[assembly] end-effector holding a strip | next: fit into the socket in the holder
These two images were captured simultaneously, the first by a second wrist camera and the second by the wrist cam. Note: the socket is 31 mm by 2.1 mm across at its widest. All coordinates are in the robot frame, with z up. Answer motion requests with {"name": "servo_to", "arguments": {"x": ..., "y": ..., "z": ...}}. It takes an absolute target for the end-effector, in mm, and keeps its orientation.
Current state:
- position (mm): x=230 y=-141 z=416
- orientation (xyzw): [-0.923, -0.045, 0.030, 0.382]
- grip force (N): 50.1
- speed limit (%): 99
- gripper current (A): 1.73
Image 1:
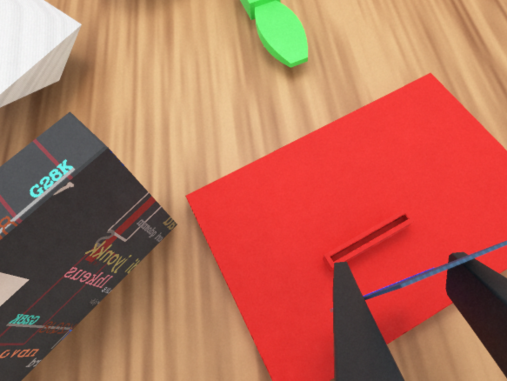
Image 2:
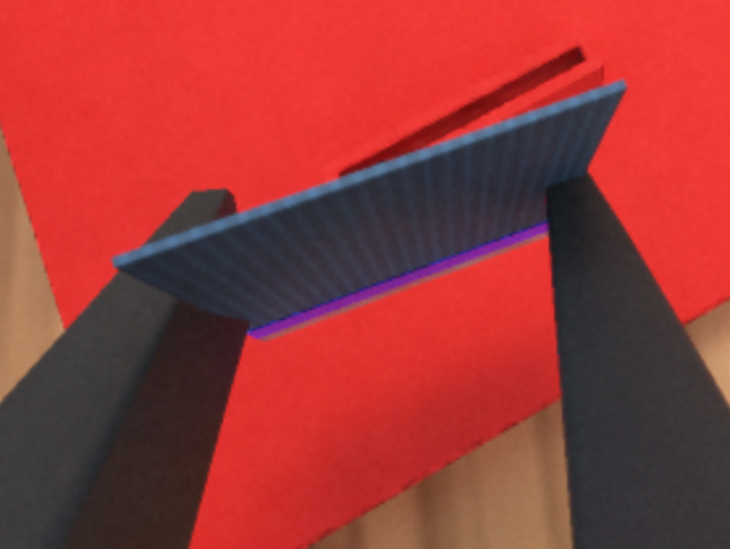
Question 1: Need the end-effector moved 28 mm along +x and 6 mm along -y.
{"name": "servo_to", "arguments": {"x": 258, "y": -147, "z": 416}}
